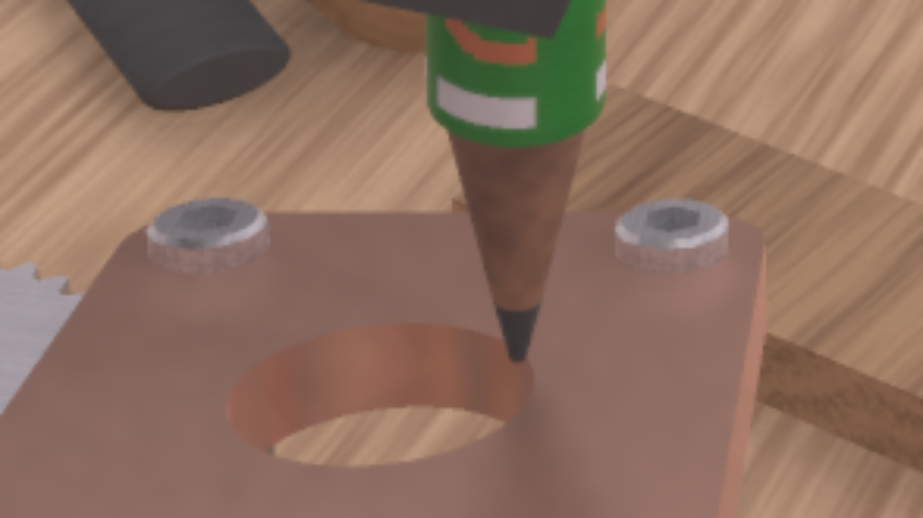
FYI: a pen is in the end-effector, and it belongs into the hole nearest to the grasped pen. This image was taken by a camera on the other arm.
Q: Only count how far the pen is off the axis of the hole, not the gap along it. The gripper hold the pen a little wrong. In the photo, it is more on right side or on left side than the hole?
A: Right side

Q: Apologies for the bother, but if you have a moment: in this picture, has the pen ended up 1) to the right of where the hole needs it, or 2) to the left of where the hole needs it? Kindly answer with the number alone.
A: 1

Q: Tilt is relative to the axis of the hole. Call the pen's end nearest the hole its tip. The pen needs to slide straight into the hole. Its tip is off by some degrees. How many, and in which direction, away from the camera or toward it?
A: 12 degrees, away from the camera.

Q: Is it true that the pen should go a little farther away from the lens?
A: No

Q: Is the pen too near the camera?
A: No

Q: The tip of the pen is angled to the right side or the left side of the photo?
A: It is angled to the left side.

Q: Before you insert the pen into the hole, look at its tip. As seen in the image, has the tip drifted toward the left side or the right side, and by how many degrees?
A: The left side, 2 degrees
